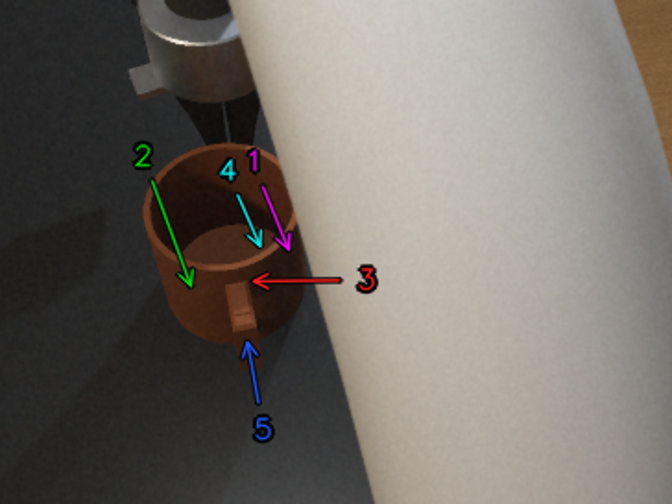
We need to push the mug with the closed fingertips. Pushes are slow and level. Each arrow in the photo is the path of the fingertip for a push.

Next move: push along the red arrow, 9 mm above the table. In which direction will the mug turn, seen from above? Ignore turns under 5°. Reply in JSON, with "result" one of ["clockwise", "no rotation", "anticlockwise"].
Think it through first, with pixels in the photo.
The push goes from (339, 280) to (253, 281).
In the photo, it goes mostly left.
The center of mass is at (232, 259). Projected to the push's height, it's at (236, 281).
The push's line passes through the center of mass.
Pushing left, through the center of mass, slides it with almost no turn.
Answer: {"result": "no rotation"}
